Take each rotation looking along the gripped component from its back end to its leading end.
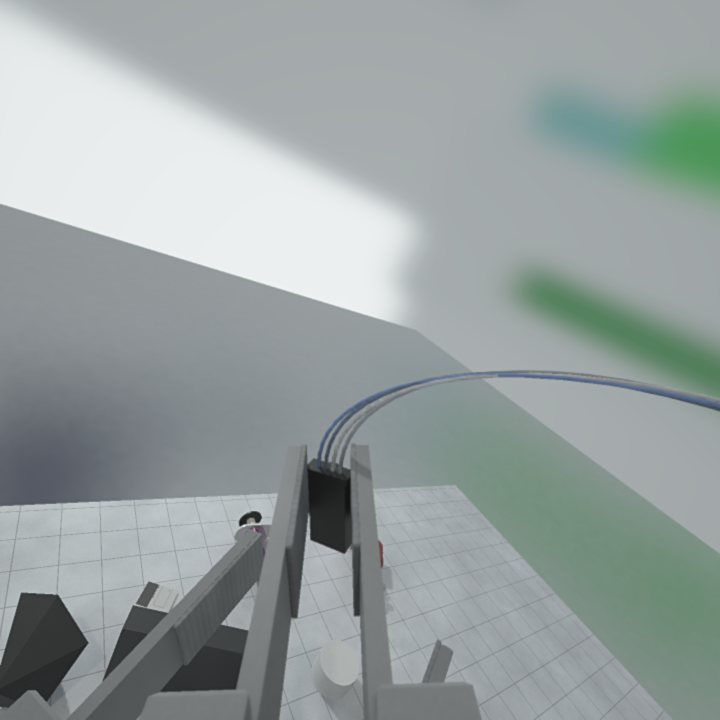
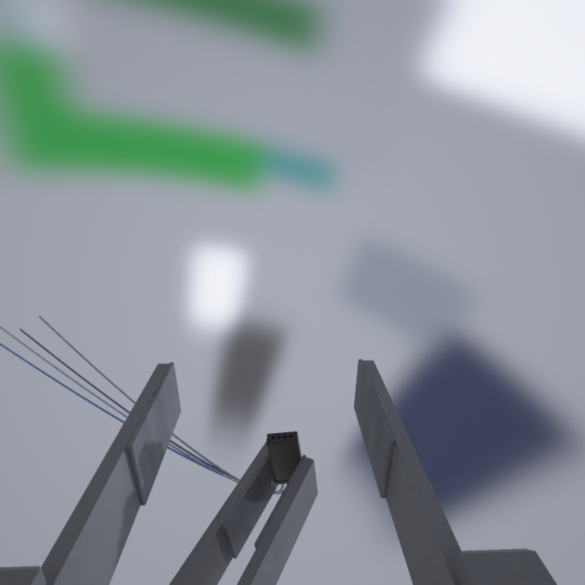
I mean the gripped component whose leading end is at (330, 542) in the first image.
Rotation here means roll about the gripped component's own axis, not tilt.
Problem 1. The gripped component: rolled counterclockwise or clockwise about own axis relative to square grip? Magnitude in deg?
clockwise, 28 degrees
